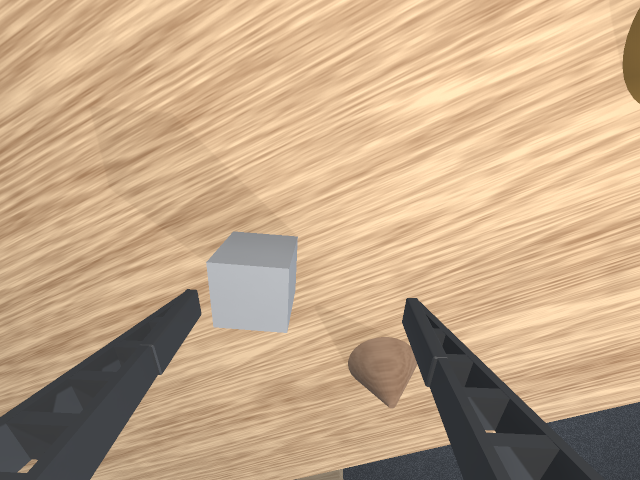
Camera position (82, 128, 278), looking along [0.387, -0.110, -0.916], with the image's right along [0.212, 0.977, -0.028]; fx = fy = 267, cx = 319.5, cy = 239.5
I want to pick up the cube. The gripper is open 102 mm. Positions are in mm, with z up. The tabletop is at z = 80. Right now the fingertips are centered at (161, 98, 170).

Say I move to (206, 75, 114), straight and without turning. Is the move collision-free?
No.

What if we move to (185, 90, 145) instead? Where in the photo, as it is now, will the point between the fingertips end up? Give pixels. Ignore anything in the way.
(302, 314)

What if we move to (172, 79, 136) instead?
(280, 291)

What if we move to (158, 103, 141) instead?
(312, 270)

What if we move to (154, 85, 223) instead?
(238, 404)
